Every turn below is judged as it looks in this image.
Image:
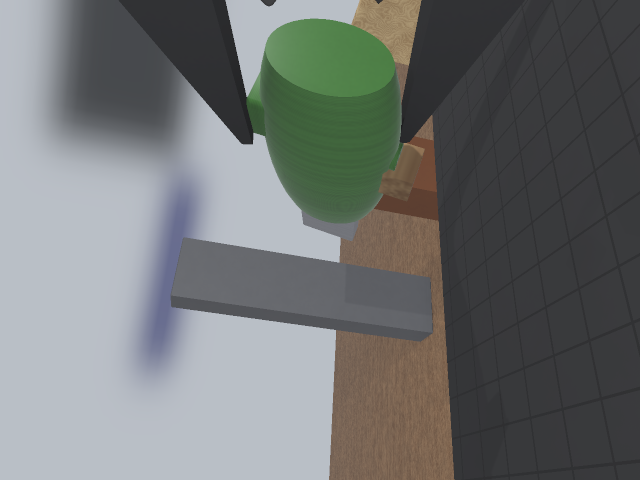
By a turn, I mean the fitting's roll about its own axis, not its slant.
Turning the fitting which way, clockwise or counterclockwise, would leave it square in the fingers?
Counterclockwise
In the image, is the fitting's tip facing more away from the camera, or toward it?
Away
